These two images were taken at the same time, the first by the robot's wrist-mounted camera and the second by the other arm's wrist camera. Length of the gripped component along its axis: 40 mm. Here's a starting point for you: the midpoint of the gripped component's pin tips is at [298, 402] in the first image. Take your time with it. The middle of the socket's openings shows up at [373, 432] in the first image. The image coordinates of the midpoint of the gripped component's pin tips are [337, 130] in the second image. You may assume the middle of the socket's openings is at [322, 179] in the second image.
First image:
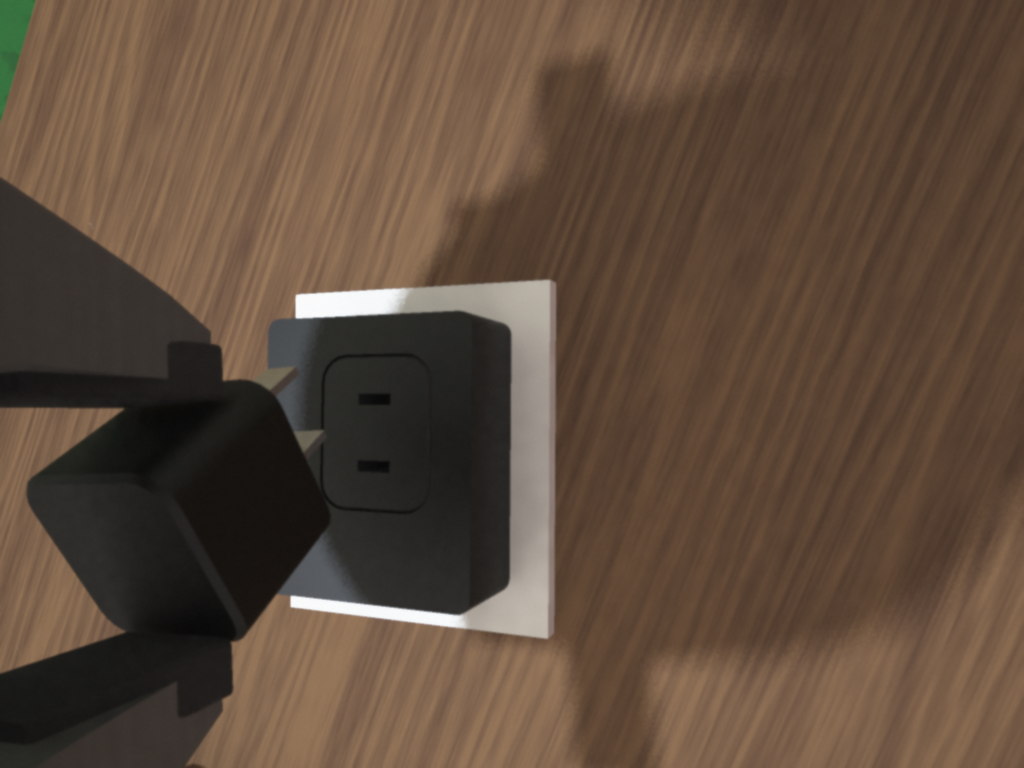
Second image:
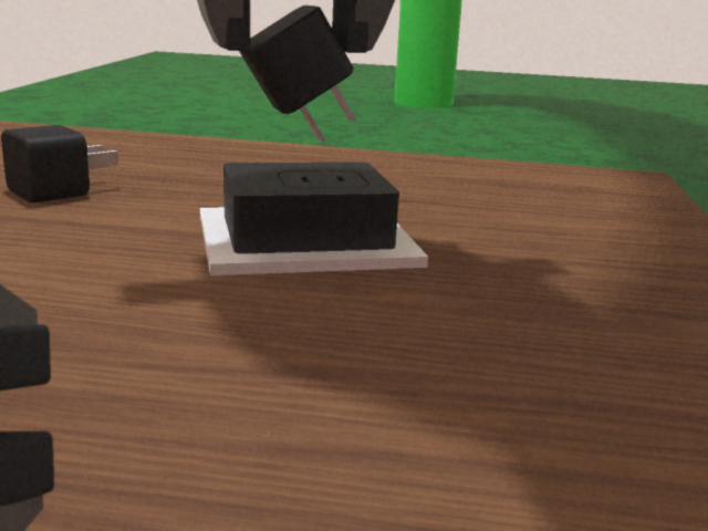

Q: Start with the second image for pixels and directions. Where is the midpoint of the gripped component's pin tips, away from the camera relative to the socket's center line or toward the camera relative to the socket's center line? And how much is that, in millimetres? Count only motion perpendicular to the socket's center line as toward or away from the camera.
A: away, 6.2 mm
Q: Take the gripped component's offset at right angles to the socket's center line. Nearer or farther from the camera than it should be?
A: farther
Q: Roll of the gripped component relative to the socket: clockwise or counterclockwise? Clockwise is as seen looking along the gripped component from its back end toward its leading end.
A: counterclockwise
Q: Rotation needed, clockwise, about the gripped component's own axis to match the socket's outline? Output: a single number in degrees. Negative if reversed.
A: 4
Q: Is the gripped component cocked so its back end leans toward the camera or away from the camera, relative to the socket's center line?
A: toward
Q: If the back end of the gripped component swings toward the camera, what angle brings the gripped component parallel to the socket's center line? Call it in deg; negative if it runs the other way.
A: -8
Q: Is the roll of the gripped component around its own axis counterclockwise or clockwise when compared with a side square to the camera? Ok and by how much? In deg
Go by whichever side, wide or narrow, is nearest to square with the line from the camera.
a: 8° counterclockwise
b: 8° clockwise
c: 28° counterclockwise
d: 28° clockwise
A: a
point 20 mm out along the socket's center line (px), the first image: [308, 435]
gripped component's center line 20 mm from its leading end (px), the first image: [227, 472]
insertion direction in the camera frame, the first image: [0.37, 0.04, 0.93]
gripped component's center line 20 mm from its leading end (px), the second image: [307, 80]
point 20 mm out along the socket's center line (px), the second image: [324, 121]
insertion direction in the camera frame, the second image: [-0.05, 0.94, 0.35]
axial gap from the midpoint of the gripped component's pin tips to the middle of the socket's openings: 16.0 mm
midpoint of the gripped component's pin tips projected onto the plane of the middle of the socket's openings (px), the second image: [335, 175]
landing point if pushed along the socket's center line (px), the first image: [350, 403]
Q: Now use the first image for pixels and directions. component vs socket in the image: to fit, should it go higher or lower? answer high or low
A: low
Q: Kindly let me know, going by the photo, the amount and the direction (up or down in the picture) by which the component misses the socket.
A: Up, 5.6 mm
